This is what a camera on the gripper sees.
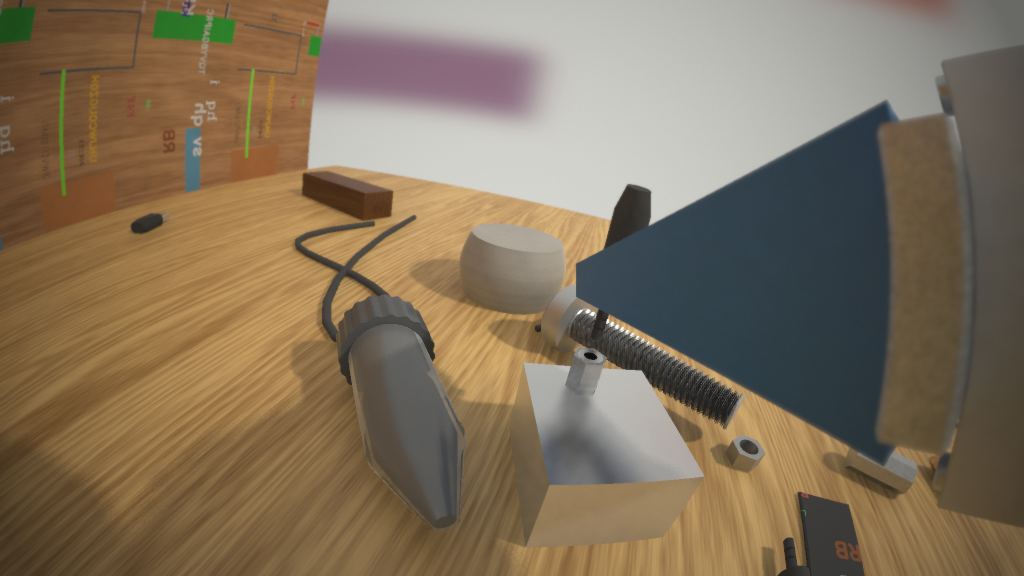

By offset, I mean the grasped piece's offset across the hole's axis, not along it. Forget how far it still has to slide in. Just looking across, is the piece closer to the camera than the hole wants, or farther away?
farther away

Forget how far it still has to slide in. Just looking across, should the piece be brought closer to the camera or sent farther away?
closer

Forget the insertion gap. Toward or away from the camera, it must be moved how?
Toward the camera

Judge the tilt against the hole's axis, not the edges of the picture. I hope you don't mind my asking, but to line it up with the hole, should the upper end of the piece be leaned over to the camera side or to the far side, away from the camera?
Far side

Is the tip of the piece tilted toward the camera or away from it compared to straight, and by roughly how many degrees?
Away from the camera, 5.5°
